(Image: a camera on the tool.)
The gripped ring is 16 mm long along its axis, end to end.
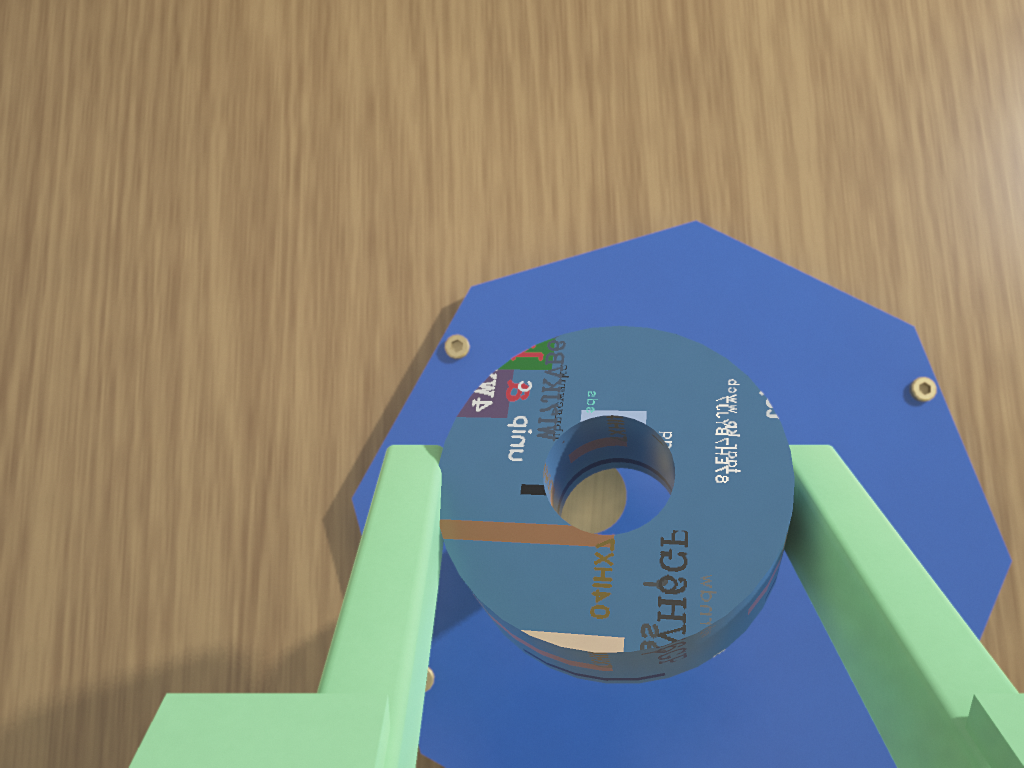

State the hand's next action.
Tilt the gripped ring's top 10.7 deg right and 18.9 deg down in the image, pivoting on its bottom. Shift the gripped ring 2.7 mm left and 5.5 mm up in the image. Then guide it straight on.
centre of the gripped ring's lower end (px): (618, 521)
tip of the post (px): (587, 494)
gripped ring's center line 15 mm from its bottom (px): (609, 477)
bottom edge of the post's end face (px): (588, 533)
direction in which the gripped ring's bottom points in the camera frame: [0.19, 0.51, 0.84]
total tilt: 21.9 deg
